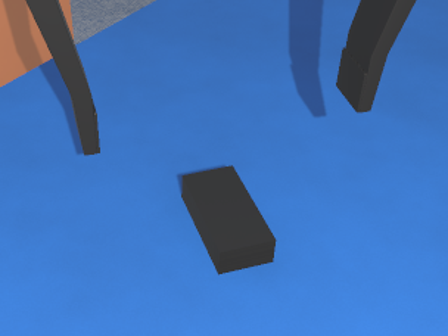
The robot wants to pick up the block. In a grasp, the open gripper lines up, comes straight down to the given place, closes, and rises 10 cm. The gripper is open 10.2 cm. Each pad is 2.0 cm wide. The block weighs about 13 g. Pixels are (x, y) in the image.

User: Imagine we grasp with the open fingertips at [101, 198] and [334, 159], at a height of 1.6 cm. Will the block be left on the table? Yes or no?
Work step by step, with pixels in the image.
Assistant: Way in: clear.
Between the pads: nothing. They close 0.4 cm short of it.
Answer: Yes
